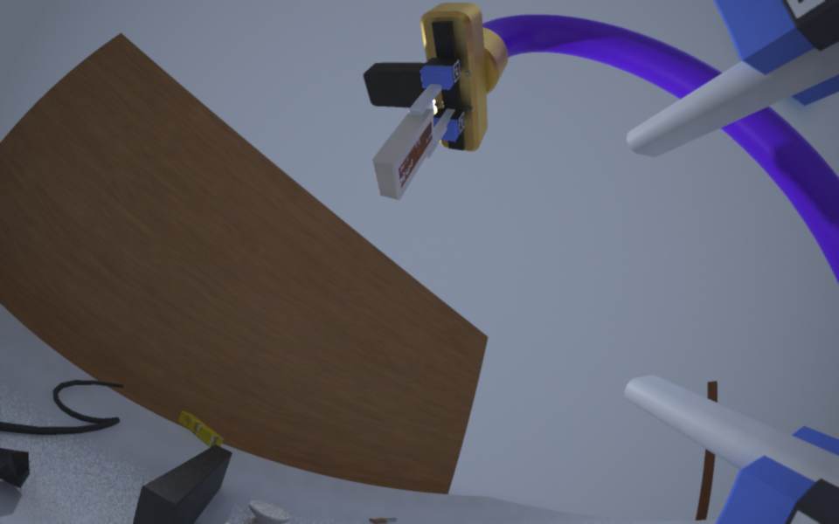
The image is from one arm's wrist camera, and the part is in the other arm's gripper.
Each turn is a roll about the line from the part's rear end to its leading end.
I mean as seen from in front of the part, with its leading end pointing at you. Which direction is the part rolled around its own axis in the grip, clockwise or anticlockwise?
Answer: clockwise
